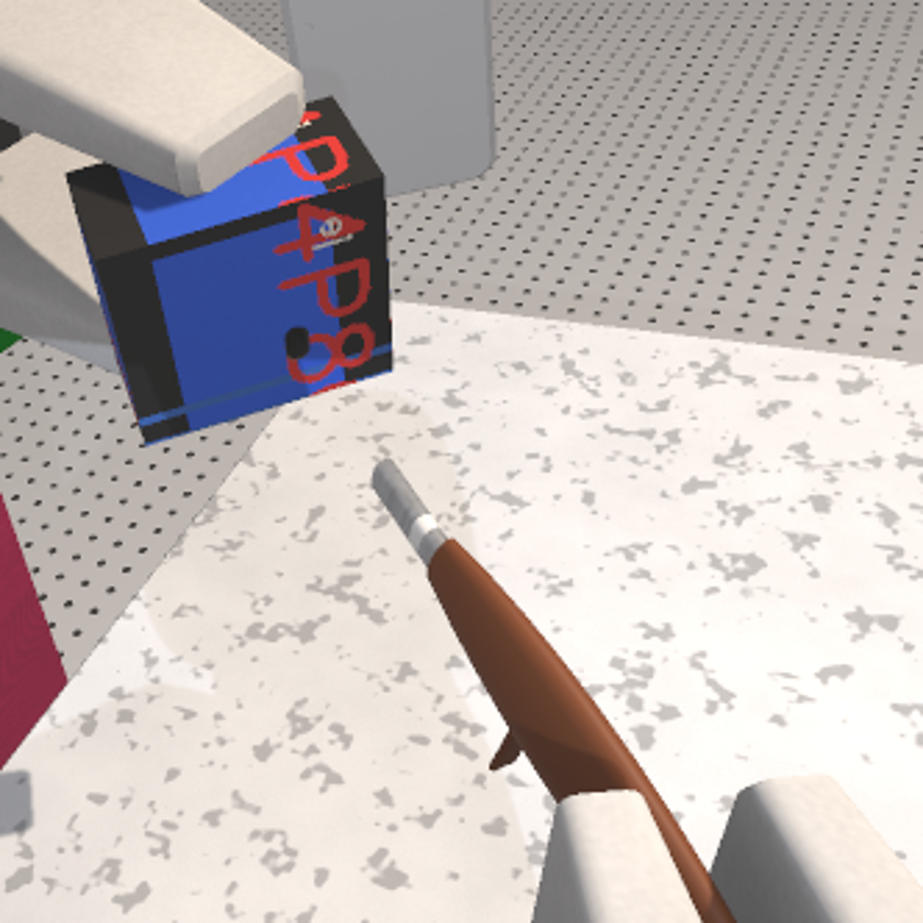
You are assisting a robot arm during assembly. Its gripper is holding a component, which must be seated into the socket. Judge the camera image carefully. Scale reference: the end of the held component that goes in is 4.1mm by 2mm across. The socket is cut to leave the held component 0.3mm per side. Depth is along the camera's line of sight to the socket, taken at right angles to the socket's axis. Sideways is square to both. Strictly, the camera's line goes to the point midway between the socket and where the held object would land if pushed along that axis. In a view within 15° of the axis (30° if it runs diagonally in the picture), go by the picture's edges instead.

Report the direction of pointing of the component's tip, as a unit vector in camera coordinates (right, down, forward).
[-0.44, -0.76, 0.48]
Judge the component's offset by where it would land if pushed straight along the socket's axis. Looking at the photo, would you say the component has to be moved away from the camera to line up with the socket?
Yes
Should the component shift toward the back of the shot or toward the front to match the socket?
Toward the back
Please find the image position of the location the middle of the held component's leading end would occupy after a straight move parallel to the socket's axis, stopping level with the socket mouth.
[281, 275]
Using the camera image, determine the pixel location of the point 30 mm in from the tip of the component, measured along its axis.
[576, 755]
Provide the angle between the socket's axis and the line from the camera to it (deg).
44°
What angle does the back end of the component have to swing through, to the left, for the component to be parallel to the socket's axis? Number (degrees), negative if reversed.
7
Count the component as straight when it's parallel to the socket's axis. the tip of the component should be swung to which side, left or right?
right
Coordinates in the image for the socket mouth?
[297, 343]
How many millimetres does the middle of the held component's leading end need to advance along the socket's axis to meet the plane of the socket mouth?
29.7 mm
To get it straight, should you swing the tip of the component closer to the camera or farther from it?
farther
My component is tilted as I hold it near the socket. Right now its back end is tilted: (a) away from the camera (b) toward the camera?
a
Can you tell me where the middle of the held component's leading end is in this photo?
[381, 472]
